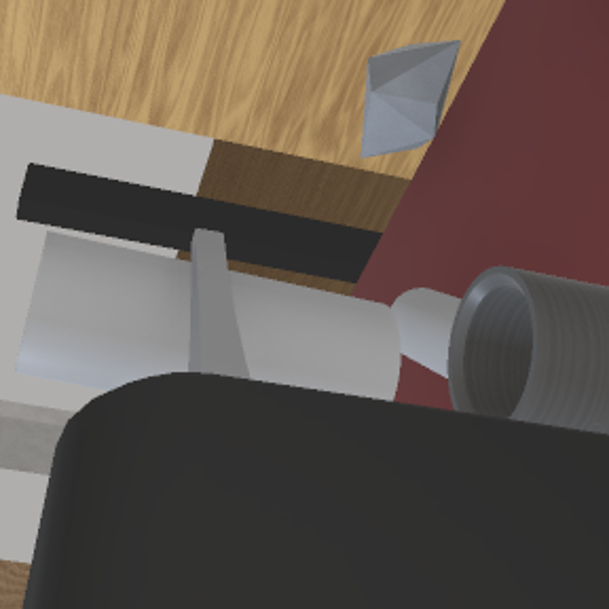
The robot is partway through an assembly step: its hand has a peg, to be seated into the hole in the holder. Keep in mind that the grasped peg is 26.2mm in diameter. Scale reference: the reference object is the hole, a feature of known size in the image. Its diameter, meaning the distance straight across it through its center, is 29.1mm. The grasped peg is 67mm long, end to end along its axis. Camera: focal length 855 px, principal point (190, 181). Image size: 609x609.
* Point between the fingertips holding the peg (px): (190, 290)
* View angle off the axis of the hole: 62°
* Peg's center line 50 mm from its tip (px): (120, 319)
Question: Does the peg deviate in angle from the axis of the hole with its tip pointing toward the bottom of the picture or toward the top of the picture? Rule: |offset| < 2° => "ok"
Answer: ok
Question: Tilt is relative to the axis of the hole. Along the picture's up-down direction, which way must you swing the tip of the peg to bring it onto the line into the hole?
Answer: Upward
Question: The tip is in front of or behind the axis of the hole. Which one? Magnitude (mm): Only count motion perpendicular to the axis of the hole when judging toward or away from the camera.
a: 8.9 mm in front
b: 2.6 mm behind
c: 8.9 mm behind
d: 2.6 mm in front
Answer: a
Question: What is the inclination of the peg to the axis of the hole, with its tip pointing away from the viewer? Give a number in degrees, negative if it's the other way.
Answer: 1
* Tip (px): (370, 370)
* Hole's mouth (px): (488, 350)
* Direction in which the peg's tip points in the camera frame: [0.96, 0.22, 0.15]
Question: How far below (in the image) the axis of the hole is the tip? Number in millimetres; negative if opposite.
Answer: 8.0
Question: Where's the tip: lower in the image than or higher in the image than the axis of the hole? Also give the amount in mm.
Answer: Lower, 8.0 mm
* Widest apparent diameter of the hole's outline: 139 px
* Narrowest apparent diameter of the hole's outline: 70 px
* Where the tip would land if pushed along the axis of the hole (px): (505, 394)
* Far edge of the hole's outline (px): (456, 346)
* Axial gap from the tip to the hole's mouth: 28.6 mm
